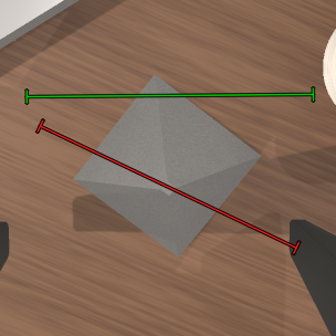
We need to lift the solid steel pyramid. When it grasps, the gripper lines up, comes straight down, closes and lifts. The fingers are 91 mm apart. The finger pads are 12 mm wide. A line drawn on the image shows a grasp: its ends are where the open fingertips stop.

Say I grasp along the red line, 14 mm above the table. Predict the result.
It slips out of the fingers as they lift.
